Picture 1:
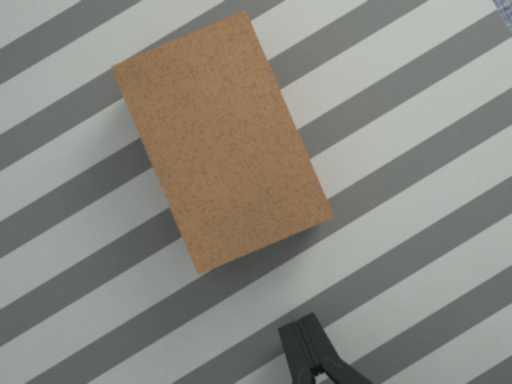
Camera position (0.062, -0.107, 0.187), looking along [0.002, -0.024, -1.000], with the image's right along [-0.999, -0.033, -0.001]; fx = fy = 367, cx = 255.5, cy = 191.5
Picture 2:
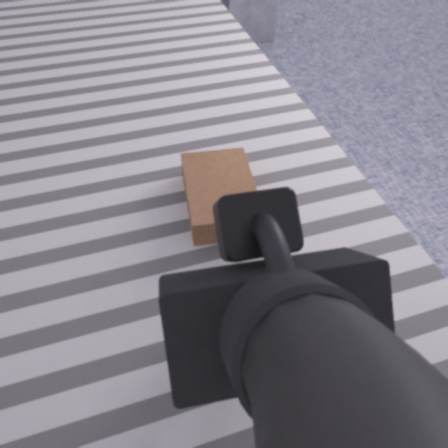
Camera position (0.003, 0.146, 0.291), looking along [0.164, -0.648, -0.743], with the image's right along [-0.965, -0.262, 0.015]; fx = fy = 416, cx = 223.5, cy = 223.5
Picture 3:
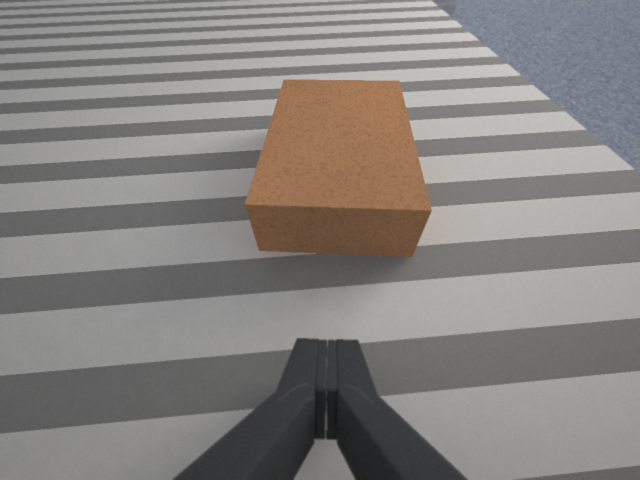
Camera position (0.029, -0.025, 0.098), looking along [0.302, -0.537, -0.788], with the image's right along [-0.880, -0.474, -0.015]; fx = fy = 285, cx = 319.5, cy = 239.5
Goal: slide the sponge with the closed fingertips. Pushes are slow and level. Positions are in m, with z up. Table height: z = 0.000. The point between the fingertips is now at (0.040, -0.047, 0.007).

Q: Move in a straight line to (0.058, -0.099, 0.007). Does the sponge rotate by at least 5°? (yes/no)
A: no

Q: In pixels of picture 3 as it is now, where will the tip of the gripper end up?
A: (344, 225)

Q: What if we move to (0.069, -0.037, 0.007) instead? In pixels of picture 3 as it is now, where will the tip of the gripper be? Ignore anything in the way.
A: (231, 345)

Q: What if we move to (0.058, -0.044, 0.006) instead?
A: (274, 341)
